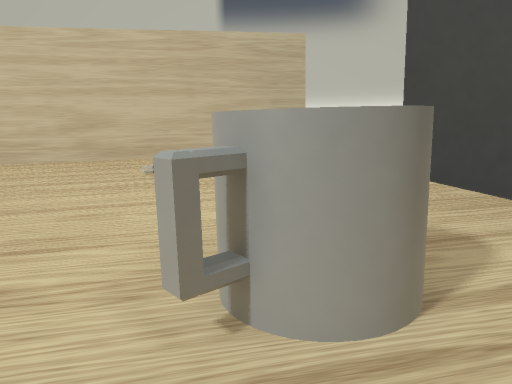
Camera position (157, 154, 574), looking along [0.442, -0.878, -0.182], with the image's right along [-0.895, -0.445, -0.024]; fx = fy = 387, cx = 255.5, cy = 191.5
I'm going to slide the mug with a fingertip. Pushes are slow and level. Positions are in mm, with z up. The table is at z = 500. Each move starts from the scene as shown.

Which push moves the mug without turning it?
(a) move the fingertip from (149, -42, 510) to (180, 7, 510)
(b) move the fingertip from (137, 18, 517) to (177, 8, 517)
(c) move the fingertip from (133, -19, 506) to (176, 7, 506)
(b)
